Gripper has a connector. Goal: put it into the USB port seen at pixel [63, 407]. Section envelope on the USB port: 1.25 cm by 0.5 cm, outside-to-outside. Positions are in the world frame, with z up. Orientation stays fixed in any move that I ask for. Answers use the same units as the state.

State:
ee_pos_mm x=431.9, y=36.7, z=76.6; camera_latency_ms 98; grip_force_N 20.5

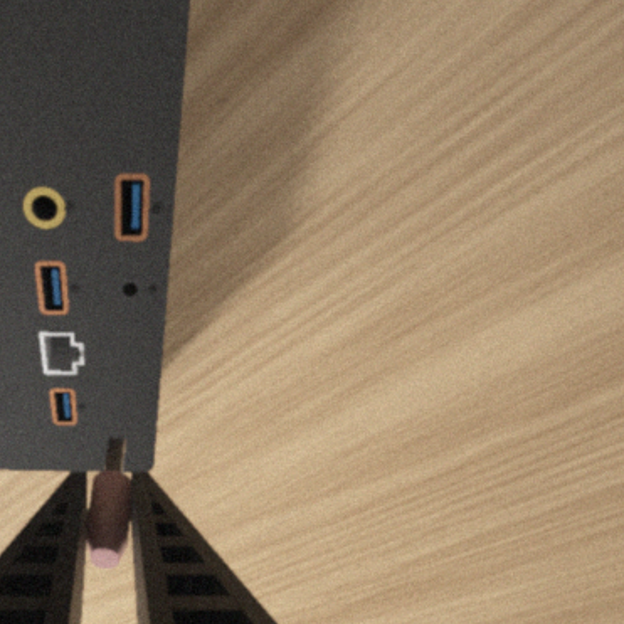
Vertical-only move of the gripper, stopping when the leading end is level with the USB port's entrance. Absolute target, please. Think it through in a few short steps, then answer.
Now at x=431.9, y=36.7, z=76.6
Move by x=0.0, y=0.0, z=-18.5
x: 431.9 + 0.0 = 431.9
y: 36.7 + 0.0 = 36.7
z: 76.6 - 18.5 = 58.1
Answer: x=431.9, y=36.7, z=58.1
